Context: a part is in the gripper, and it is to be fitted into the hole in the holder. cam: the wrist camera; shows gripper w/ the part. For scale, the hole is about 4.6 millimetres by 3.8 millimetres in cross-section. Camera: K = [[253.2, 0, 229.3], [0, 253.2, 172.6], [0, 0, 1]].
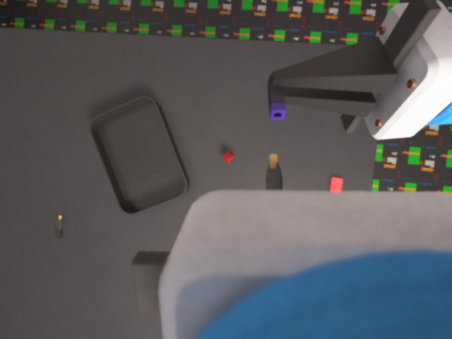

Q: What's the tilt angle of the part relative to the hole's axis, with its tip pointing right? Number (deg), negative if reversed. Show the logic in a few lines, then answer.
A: Tip at (273, 155)
10 mm back along its center line: (273, 173)
If it were straight, that would be at (274, 171)
The difference has a component of 0.8 px left
At about 1.94 px/mm, that's 0.8 / 1.94 = 0.4 mm
Its back end leans asin(0.4 / 10) = 2° that way, so its tip points right
Answer: 2
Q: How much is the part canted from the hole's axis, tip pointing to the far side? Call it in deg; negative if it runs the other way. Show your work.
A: If it were straight, the part would be seen about 60° from end-on
It's seen about 73° from end-on
Its back end leans 73 - 60 = 13° to the far side, so its tip points to the near side
Answer: -13
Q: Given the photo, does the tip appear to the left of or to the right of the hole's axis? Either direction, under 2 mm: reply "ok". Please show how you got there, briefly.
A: Tip at (273, 155), hole at (277, 115)
Gap along the axis ≈ 26.7 mm
Pushed straight in, it lands at (270, 115)
Its miss has a component of 7.2 px left
Scale that way ≈ 1.75 px/mm
Offset = 7.2 / 1.75 = 4.1 mm
Answer: left
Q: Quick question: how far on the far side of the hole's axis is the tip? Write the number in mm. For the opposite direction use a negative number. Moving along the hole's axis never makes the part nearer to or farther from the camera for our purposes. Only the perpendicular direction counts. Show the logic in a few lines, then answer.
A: Tip at (273, 155), hole at (277, 115)
Gap along the axis ≈ 26.7 mm
Pushed straight in, it lands at (270, 115)
Its miss has a component of 1.1 px to the near side
Scale that way ≈ 1.09 px/mm
Offset = 1.1 / 1.09 = 1.0 mm
Answer: -1.0
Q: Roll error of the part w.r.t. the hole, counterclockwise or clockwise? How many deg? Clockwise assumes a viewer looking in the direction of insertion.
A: Can't tell exactly from this view: somewhere between 20° counterclockwise and 73° counterclockwise. I'd look again from closer, or from another side.
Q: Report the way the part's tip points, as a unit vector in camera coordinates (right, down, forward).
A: [0.01, -0.97, 0.23]
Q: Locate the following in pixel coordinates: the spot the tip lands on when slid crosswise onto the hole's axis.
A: (281, 155)
